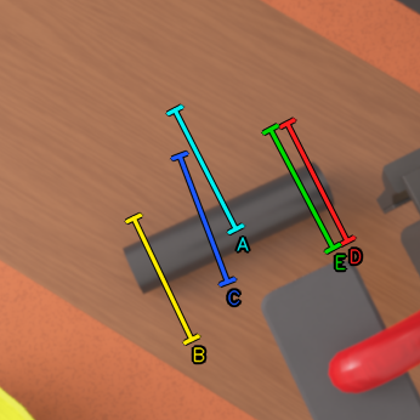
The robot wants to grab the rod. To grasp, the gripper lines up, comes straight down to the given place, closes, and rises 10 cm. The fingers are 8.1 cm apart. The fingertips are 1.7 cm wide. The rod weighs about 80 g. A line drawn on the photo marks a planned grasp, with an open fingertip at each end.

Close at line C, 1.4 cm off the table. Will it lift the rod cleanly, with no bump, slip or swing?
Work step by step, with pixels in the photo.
Open fingertips: (179, 155) and (227, 281)
Way in: clear.
The fingers overlap it by 1.6 cm from their tips.
Width at the pads: 2.9 cm
Once gripped, the pads press on it head-on.
Weight: about 80 g
Center of mass: (228, 227), 1.2 cm horizontally from the middle of where it's gripped
The pads can hold that.
Answer: Yes.
